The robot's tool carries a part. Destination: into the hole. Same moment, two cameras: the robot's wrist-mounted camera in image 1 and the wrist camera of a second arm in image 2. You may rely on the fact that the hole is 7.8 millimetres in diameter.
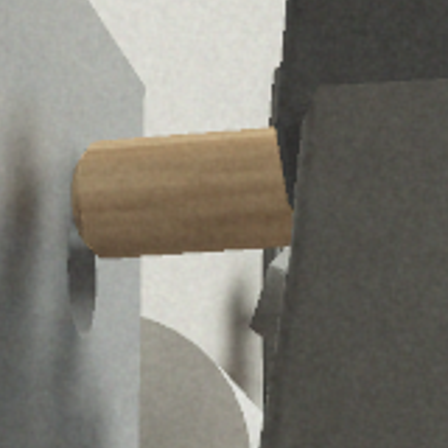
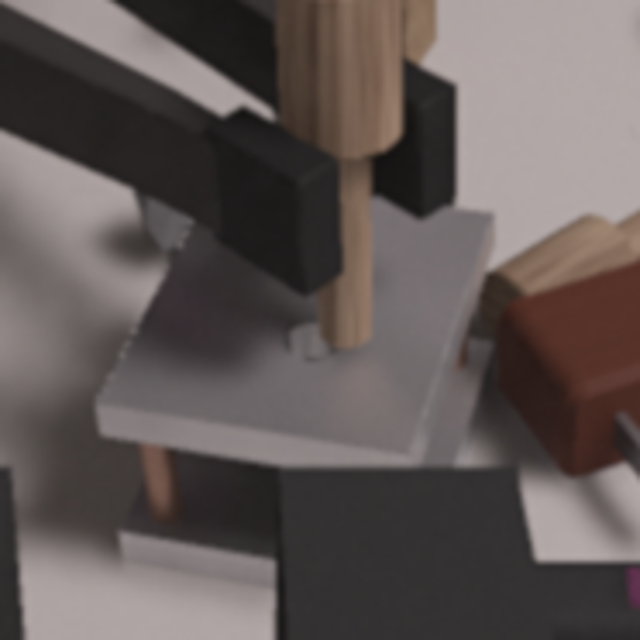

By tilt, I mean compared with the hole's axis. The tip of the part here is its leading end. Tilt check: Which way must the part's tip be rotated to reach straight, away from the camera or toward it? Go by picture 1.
The tip must be rotated 9° toward the camera.
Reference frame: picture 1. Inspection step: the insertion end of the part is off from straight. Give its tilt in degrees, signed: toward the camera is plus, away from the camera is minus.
-9°
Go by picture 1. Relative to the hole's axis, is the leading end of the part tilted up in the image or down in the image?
Down
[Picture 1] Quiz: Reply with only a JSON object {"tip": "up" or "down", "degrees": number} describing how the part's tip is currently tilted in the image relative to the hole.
{"tip": "down", "degrees": 2}
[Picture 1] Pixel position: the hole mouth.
(82, 274)
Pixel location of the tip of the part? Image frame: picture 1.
(88, 201)
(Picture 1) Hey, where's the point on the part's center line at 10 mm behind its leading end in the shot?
(241, 189)
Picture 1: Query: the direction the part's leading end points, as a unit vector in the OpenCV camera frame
[-0.97, 0.08, 0.21]
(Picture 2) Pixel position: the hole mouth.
(312, 342)
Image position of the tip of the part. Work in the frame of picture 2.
(345, 337)
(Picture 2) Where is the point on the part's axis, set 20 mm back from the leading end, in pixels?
(342, 210)
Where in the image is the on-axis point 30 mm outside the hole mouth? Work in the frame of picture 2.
(299, 167)
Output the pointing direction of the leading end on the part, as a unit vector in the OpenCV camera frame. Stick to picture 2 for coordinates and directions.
[0.06, 0.84, 0.54]
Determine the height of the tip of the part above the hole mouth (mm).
0.6
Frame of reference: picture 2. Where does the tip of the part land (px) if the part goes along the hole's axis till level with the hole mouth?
(345, 340)
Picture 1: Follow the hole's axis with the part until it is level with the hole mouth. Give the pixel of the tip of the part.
(79, 201)
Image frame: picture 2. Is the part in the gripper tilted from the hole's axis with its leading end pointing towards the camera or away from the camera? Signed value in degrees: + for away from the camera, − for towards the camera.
-8
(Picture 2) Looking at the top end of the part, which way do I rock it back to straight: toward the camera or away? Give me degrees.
Toward the camera, 8°
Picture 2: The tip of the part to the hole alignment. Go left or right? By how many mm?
4.6 mm left
